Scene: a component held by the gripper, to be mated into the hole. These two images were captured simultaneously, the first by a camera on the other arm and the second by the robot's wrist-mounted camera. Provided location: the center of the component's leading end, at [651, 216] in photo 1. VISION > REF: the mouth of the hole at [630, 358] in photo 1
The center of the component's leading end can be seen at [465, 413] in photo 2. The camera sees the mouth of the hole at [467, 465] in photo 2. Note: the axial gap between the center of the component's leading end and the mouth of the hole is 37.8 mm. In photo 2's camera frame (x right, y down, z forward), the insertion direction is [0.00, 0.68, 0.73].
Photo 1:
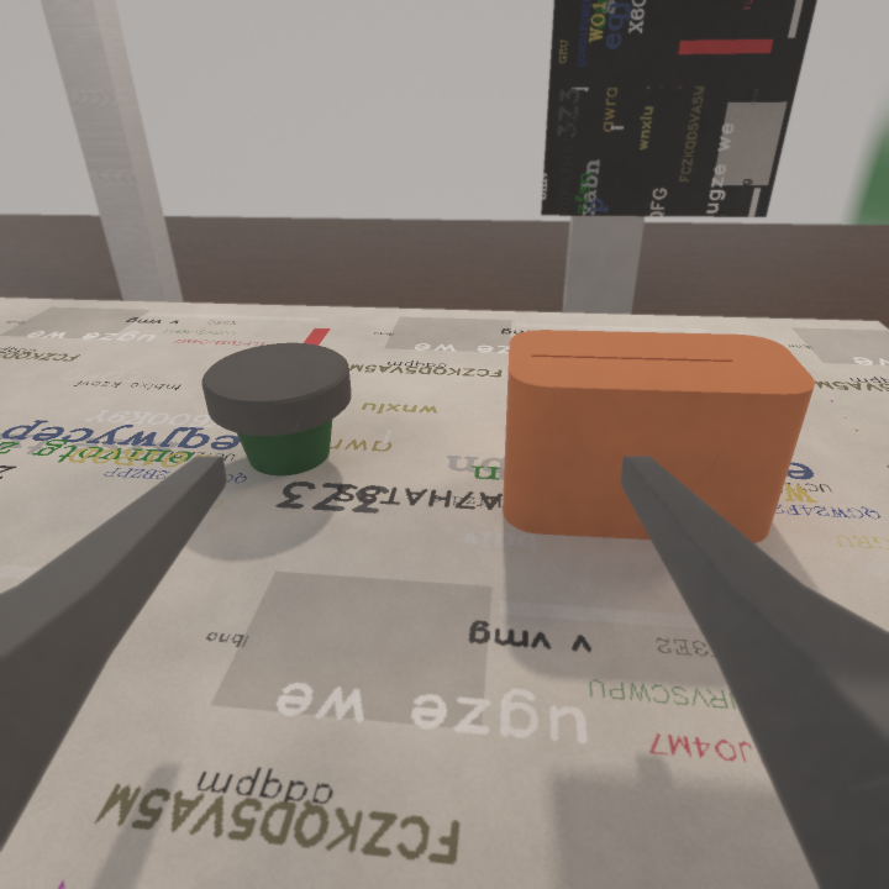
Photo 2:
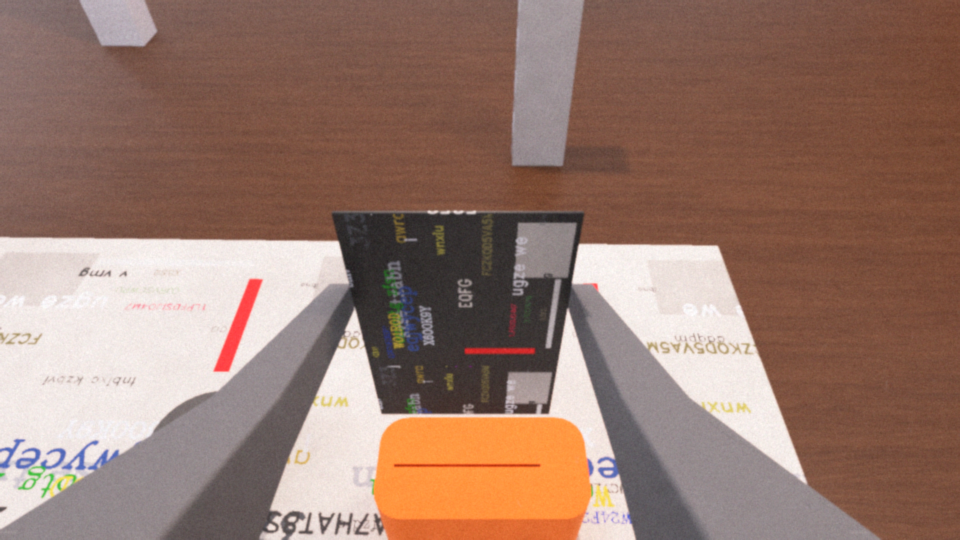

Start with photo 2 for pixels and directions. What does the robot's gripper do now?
It's lined up and straight, so guide it straight in.
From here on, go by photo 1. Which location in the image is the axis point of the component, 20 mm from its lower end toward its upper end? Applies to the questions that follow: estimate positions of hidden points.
[664, 126]
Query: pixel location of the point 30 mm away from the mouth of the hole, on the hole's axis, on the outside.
[646, 248]
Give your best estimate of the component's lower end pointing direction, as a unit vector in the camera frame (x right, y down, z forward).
[0.01, 0.85, 0.52]
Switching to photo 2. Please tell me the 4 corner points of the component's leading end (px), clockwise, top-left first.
[386, 412], [544, 412], [544, 415], [385, 415]
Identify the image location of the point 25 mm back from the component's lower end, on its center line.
[463, 370]
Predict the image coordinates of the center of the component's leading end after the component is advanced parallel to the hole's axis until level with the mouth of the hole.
[467, 465]
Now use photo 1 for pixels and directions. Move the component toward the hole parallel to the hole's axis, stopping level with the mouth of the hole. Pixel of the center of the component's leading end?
[630, 358]
